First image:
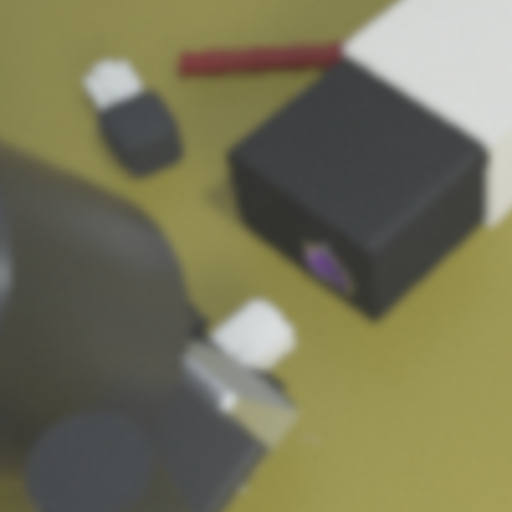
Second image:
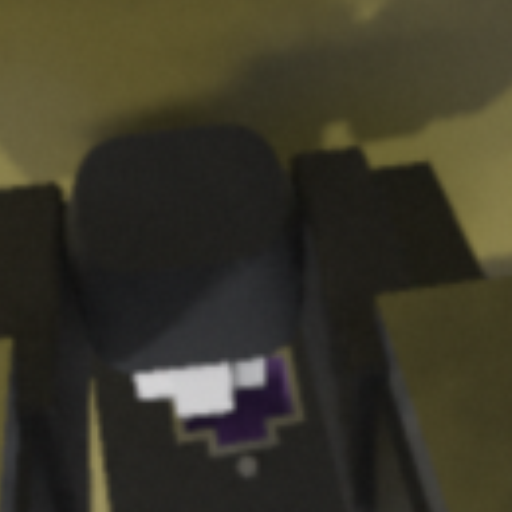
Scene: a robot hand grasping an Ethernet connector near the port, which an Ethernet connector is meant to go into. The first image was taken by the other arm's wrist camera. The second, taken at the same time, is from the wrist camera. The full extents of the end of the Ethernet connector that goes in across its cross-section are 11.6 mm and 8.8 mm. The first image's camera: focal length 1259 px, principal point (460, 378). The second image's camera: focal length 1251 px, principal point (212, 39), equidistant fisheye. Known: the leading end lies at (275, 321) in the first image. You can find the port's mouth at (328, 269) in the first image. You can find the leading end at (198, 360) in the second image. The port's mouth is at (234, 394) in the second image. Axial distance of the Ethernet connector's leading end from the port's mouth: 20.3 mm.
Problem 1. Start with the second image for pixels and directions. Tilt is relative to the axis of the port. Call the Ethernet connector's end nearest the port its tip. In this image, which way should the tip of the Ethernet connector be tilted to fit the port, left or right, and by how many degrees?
Right, 2 degrees
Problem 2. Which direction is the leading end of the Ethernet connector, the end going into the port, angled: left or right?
left
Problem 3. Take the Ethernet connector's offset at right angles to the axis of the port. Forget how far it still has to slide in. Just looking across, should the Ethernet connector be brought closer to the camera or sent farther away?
farther away
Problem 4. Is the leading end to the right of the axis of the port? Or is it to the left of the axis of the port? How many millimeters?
left, 3.0 mm
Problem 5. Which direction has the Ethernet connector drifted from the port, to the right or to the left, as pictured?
It has drifted to the left.
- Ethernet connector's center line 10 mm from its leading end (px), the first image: (243, 349)
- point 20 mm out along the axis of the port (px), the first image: (269, 322)
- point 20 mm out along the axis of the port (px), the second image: (224, 323)
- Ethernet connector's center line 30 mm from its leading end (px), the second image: (180, 209)
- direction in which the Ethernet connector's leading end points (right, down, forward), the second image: [0.04, 0.60, 0.80]
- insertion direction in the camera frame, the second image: [0.06, 0.59, 0.80]
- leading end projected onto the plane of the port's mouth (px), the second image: (212, 427)
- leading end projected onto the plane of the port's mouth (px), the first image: (336, 267)
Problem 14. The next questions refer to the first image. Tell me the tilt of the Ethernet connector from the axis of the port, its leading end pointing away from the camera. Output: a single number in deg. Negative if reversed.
-1
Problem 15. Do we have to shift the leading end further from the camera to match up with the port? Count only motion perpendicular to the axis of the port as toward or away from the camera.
yes
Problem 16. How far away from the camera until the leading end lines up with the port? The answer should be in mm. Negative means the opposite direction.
4.5
